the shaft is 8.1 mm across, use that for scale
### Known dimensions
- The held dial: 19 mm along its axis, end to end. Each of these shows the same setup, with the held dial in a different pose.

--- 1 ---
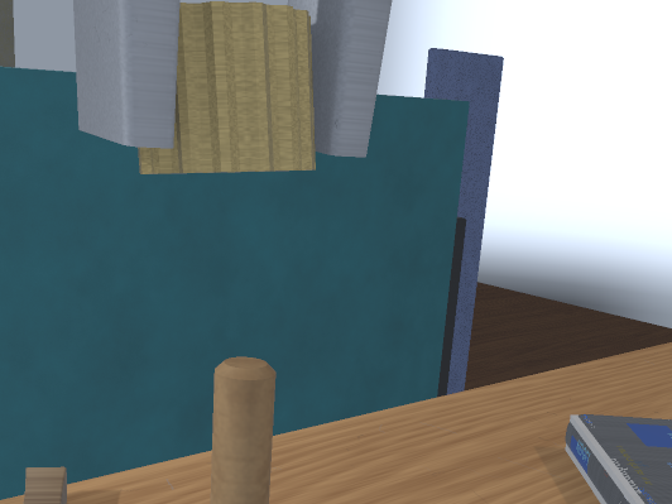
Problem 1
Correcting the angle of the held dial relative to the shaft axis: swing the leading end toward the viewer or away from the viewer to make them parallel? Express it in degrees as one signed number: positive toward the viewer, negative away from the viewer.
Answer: -5.3

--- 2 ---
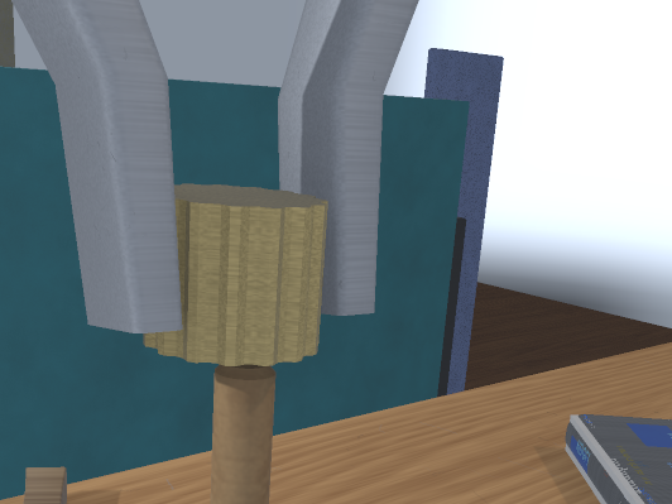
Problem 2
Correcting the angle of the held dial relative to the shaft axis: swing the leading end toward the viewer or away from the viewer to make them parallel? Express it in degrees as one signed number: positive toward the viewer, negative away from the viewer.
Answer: -0.1
